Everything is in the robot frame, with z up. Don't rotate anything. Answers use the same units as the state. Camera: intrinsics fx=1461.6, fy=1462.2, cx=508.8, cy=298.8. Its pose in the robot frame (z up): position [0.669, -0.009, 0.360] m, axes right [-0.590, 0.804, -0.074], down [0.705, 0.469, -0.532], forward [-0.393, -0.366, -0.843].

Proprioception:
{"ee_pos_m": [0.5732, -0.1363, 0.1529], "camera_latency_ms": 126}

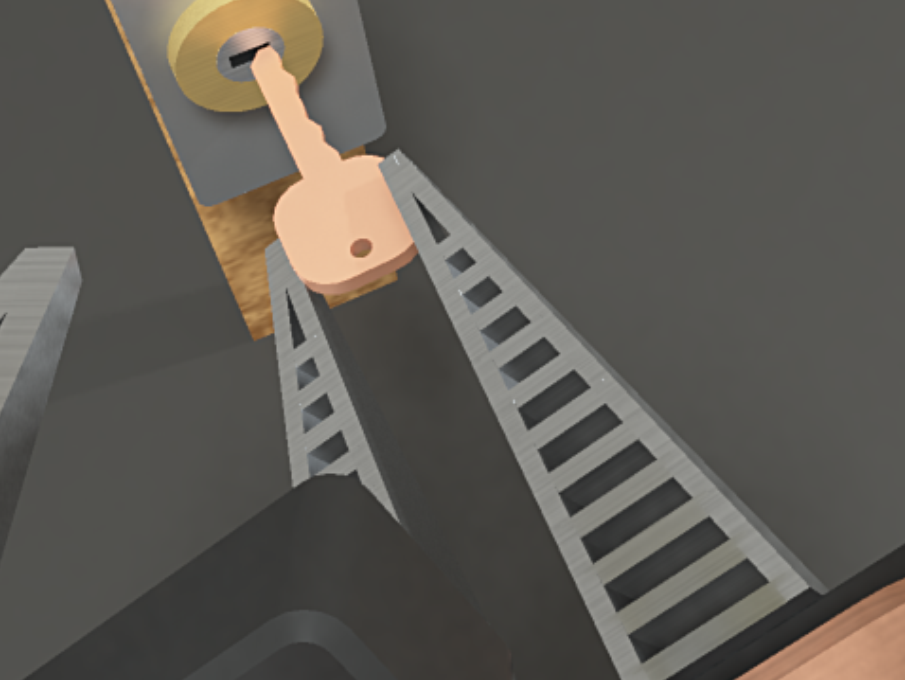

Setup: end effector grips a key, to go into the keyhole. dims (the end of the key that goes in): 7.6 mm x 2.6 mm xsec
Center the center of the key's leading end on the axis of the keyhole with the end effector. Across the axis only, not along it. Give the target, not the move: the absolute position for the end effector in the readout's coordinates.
[0.5757, -0.1377, 0.1536]
